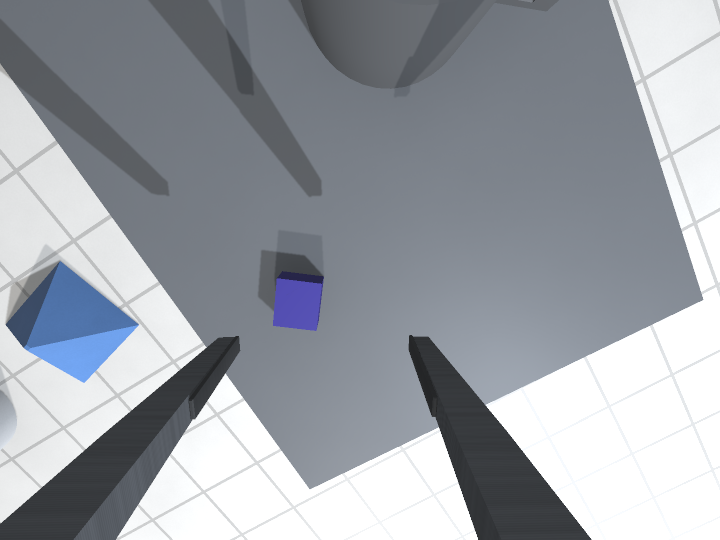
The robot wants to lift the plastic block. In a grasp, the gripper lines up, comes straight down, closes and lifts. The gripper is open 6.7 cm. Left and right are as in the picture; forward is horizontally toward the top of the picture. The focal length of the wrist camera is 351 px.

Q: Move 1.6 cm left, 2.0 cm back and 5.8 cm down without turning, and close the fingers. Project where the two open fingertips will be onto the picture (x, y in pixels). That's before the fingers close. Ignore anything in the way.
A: (245, 329) and (362, 329)

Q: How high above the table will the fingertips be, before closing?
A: 0.9 cm

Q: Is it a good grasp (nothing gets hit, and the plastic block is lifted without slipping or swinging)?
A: No.
